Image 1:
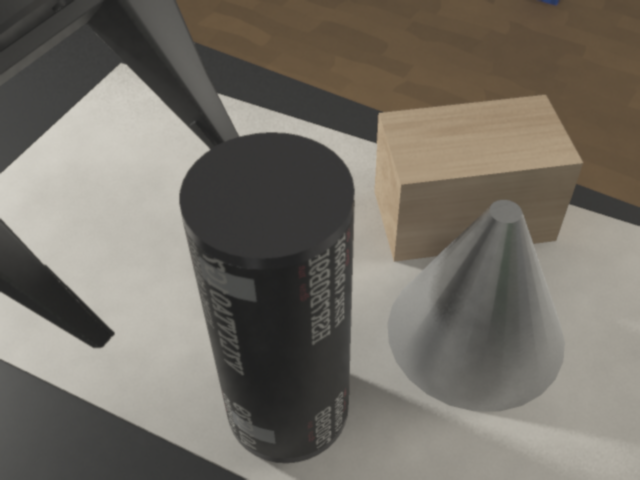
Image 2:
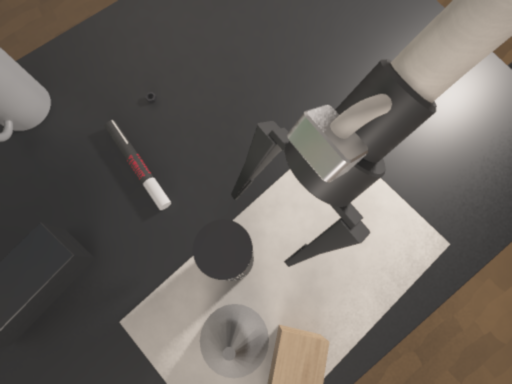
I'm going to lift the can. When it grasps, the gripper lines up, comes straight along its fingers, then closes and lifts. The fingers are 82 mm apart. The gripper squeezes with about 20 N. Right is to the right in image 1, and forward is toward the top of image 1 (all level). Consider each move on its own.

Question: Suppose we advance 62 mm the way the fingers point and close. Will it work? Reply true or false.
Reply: true

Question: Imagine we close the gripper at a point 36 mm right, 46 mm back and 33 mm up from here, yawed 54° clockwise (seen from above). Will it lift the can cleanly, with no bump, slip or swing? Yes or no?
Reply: Yes

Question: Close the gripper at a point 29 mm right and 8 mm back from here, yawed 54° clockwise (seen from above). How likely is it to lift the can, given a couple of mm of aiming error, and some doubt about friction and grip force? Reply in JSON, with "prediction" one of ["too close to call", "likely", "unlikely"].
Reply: {"prediction": "too close to call"}

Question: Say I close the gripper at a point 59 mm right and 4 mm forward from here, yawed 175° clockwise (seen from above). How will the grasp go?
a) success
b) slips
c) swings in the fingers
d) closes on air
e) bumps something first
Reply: e

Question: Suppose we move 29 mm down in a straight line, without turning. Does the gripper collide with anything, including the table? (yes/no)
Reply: no

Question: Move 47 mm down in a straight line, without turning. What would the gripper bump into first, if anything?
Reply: Nothing

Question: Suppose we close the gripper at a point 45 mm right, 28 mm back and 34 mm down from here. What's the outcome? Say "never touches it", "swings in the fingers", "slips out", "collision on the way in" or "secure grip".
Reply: secure grip

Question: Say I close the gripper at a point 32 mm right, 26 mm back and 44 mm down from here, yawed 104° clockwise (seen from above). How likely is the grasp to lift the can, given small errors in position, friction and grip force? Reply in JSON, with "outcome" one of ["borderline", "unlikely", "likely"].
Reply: {"outcome": "likely"}

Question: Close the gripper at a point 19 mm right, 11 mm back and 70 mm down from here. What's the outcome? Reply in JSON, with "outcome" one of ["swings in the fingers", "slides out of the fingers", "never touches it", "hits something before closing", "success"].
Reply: {"outcome": "slides out of the fingers"}

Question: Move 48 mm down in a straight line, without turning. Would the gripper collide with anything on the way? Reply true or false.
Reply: false
